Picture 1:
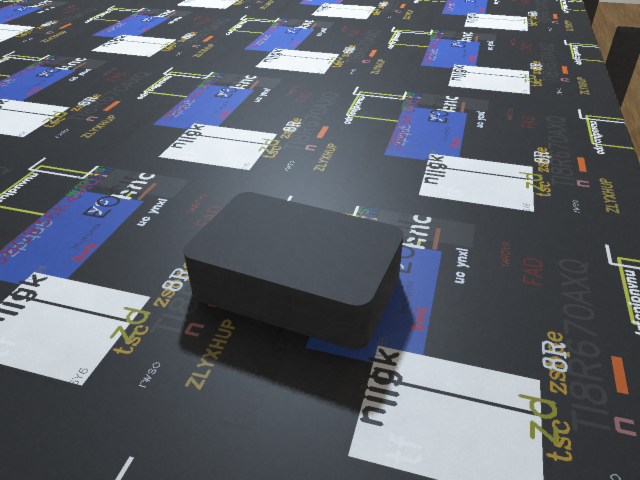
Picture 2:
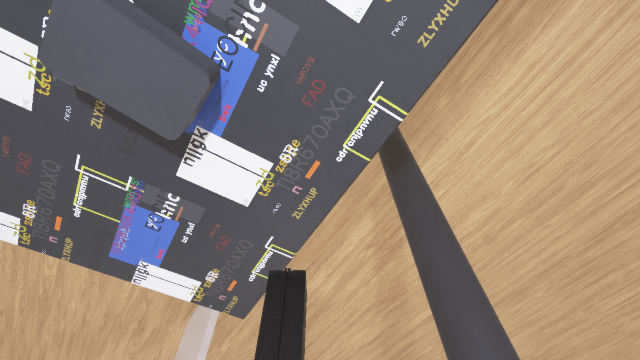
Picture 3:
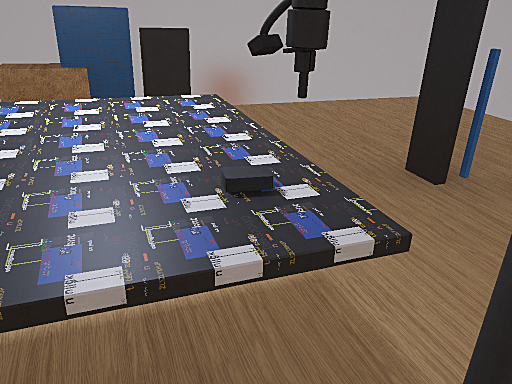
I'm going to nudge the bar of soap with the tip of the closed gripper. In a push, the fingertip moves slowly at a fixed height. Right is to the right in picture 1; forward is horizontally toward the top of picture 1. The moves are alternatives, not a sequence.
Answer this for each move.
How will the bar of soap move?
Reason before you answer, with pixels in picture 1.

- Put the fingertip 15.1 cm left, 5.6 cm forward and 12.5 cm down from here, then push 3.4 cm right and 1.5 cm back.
Center of mass: [296, 262]
Path: [194, 206] to [263, 223]
Looking along the push, its line passes 2.3 cm left of the center of mass.
Pushing on the left turns it clockwise.
Answer: It slides, and turns clockwise by about 10° (seen from above).

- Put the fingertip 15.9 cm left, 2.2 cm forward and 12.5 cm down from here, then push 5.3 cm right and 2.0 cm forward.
Center of mass: [296, 262]
Path: [163, 249] to [286, 222]
Looking along the push, its line passes 3.3 cm left of the center of mass.
Pushing on the left turns it clockwise.
Answer: It slides, and turns clockwise by about 30° (seen from above).

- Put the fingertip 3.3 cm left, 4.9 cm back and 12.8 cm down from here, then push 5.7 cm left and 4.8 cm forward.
Center of mass: [296, 262]
Path: [493, 389] to [322, 292]
Looking along the push, its line passes 0.1 cm left of the center of mass.
That leaves almost no lever to turn it.
Answer: It slides along with almost no turn.
